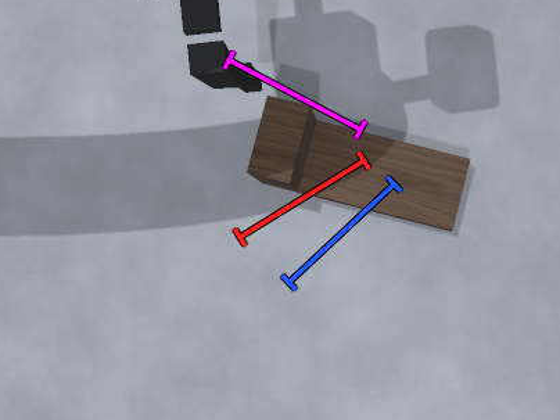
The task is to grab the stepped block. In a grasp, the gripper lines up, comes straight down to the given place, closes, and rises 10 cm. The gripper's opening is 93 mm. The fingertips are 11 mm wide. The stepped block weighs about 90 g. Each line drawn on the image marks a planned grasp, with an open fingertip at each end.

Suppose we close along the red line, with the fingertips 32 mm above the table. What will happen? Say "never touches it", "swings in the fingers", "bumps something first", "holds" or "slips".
never touches it
